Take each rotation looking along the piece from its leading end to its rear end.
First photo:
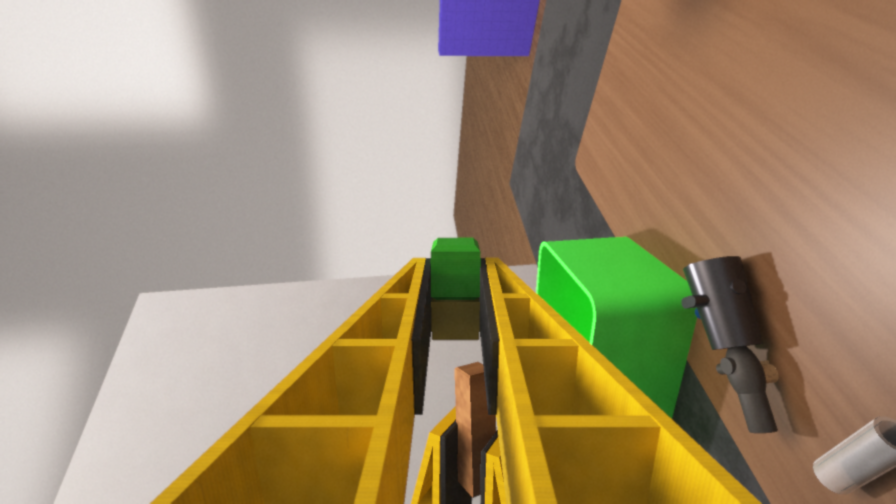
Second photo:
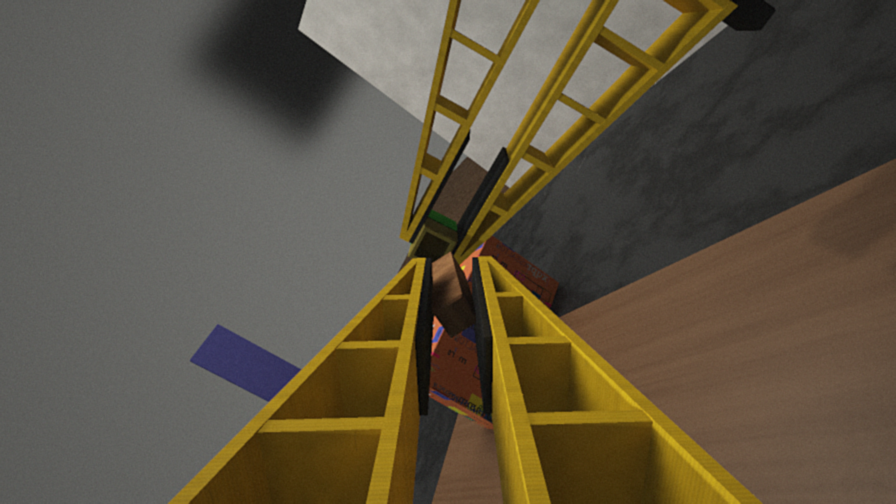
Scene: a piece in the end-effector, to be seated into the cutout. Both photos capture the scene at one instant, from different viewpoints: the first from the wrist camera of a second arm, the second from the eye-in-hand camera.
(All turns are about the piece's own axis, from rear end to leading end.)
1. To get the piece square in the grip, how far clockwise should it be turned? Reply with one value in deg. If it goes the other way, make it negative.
-31
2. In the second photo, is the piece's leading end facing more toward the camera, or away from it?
away
